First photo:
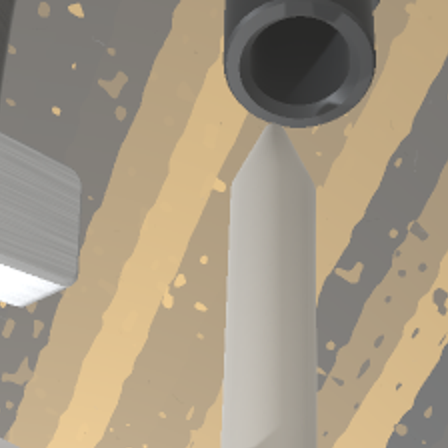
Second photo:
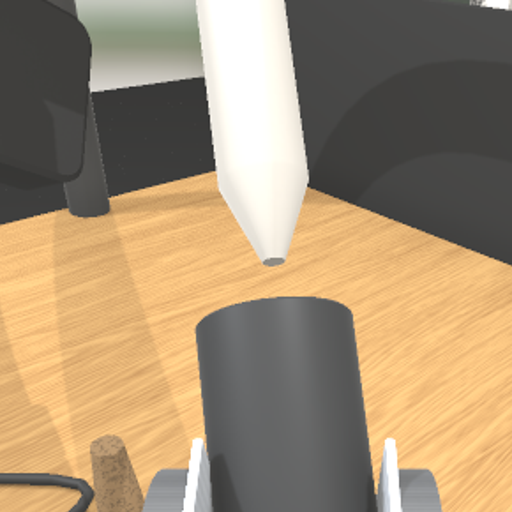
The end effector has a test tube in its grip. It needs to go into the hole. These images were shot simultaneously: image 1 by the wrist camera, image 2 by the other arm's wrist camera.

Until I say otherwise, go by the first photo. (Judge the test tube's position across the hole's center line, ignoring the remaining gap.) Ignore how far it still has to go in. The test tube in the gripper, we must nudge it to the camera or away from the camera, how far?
To the camera, 4.3 mm.
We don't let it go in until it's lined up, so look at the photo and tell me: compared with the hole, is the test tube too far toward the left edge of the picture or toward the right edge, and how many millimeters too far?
Toward the left edge, 3.6 mm
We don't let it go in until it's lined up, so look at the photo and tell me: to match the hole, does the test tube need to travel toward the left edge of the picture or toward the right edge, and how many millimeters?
Toward the right edge, 3.6 mm
